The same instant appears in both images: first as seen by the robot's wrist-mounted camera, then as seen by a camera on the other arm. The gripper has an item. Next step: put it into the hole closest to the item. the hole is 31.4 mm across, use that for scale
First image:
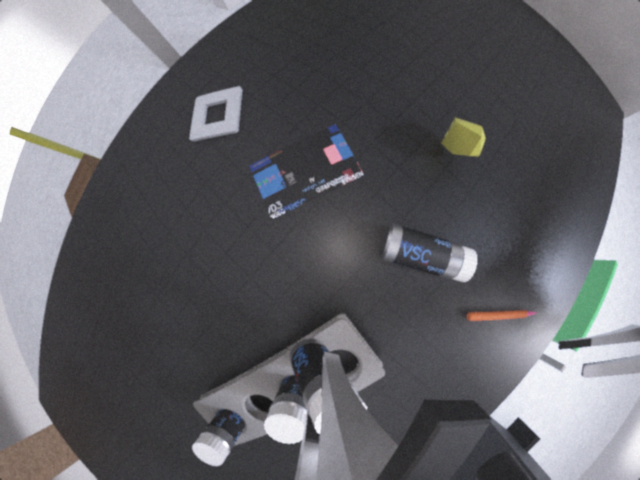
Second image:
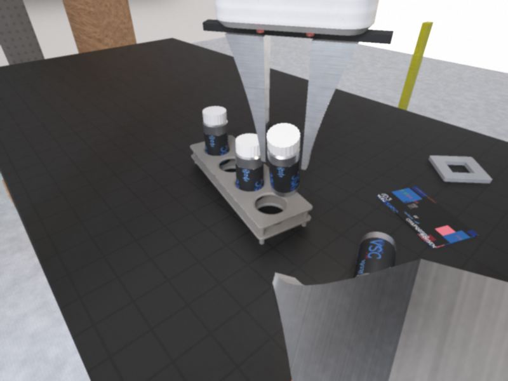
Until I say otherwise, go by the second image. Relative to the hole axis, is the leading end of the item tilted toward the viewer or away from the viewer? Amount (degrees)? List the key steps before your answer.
If it were straight, the item would be seen about 55° from end-on
It's seen about 35° from end-on
Its tail end leans 55 - 35 = 20° toward the viewer, so its leading end points away from the viewer
Answer: Away, 20°
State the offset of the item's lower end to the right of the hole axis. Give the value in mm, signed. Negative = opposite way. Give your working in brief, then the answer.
Leading end at (285, 186), hole at (270, 203)
Gap along the axis ≈ 4.5 mm
Pushed straight in, it lands at (284, 189)
Its miss has a component of 13.2 px to the right
Scale that way ≈ 0.99 px/mm
Offset = 13.2 / 0.99 = 13.3 mm
Answer: 13.3
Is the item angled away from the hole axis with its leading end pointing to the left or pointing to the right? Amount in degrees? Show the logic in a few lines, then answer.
Leading end at (285, 186)
50 mm back along its center line: (283, 154)
If it were straight, that would be at (288, 142)
The difference has a component of 3.9 px to the left
At about 1.1 px/mm, that's 3.9 / 1.1 = 3.5 mm
Its tail end leans asin(3.5 / 50) = 4° that way, so its leading end points to the right
Answer: Right, 4°
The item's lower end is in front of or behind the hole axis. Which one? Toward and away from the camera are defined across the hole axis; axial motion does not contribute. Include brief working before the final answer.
The second image: leading end at (285, 186), hole at (270, 203)
The first image: leading end at (308, 354), hole at (339, 367)
Let g be the gap along the axis, d the offset away from the second image's camera, and s the offset to the right in the second image
s ≈ 13.3 mm
In the second image it looks 18.0 mm out along the axis: 0.78 g + 0.62 d - 0.02 s = 18.0
In the first image it looks -23.7 mm across the axis (right is positive): -1.0 d - 0.01 s = -23.7
Solving: g = 4.7 mm, d = 23.6 mm
Answer: Behind
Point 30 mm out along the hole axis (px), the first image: (339, 387)
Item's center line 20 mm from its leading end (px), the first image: (314, 367)
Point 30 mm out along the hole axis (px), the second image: (271, 177)
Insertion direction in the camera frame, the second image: [0.01, 0.79, 0.61]
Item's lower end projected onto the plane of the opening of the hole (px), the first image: (309, 352)
